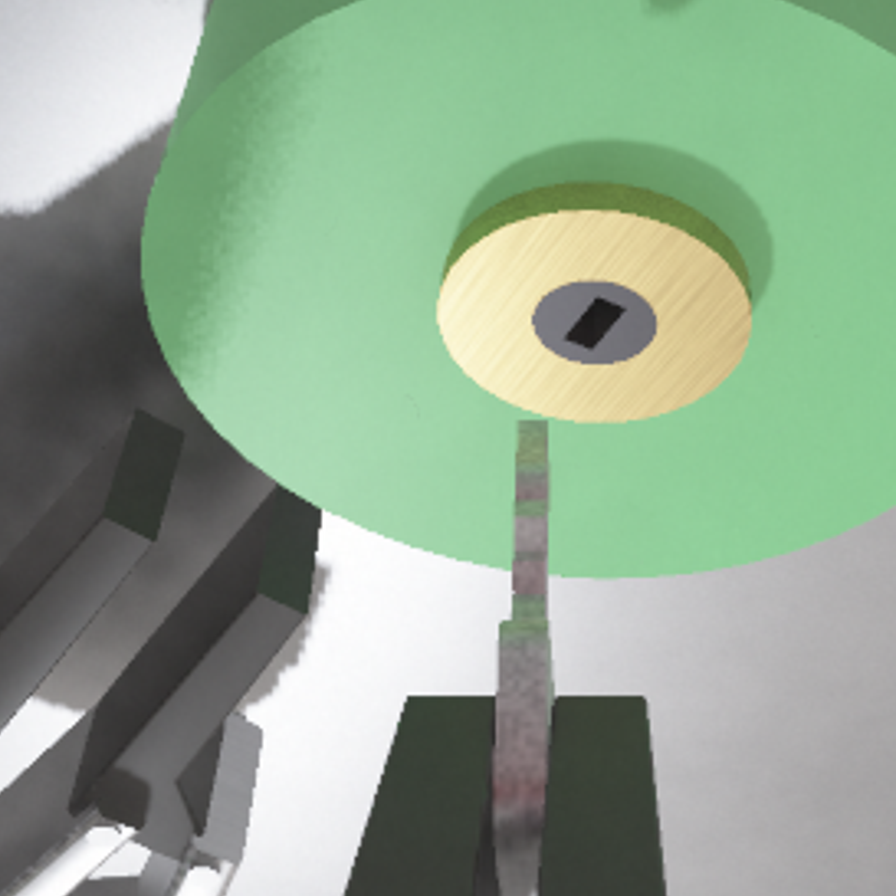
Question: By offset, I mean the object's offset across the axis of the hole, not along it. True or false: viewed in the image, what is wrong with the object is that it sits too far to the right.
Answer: False

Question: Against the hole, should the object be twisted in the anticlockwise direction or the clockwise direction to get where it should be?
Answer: clockwise

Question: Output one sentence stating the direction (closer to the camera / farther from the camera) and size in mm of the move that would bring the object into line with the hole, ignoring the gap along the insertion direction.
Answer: Move it 5.2 mm farther from the camera.

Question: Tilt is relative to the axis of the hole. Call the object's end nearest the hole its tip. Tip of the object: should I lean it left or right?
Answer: Right.
